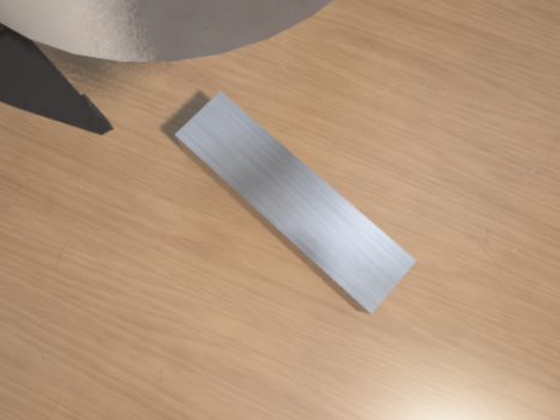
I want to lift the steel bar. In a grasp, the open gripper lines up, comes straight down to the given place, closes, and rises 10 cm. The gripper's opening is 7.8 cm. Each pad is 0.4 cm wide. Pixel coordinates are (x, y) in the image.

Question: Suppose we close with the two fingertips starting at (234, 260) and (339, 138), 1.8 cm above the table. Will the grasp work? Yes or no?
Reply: Yes
